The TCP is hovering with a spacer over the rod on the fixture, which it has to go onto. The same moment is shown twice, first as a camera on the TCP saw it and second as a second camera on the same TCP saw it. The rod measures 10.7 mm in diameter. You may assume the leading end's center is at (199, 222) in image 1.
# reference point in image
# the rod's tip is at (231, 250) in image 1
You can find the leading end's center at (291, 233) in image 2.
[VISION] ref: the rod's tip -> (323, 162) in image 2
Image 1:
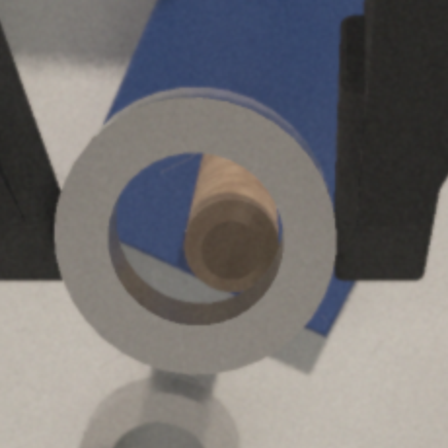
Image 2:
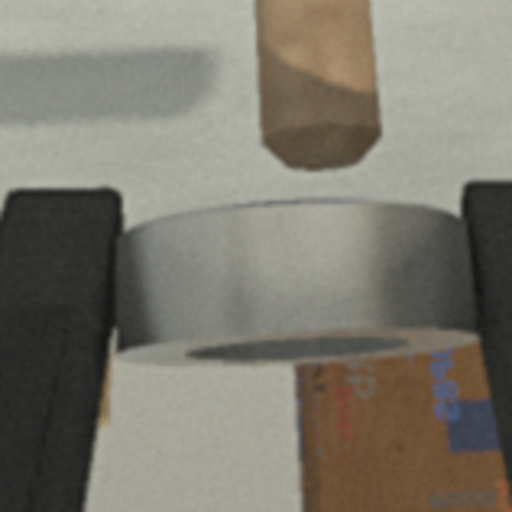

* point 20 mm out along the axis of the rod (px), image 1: (227, 299)
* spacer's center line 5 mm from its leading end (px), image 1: (197, 233)
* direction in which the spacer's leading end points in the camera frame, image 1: [-0.03, -0.35, 0.93]
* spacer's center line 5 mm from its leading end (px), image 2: (294, 299)
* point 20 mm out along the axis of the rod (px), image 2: (340, 419)
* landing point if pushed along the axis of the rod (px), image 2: (286, 152)
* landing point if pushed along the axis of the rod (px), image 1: (202, 209)
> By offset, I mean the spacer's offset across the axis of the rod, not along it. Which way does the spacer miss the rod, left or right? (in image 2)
left
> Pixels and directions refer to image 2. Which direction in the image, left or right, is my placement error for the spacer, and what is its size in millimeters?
Left, 3 mm
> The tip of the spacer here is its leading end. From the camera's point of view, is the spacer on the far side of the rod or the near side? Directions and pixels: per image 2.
The near side
